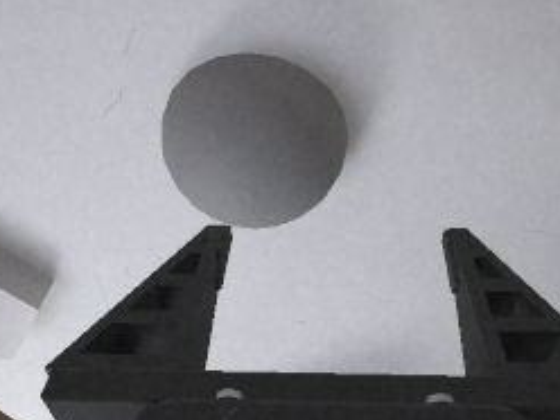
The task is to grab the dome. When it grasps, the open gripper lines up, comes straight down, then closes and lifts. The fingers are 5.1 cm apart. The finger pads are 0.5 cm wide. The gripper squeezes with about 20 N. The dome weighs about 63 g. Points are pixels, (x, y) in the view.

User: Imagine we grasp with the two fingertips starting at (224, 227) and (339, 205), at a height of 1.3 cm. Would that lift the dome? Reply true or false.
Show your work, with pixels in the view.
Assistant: Way in: clear.
The fingers overlap it by 0.7 cm from their tips.
They only catch its edge, so the first finger pushes it aside.
Answer: false
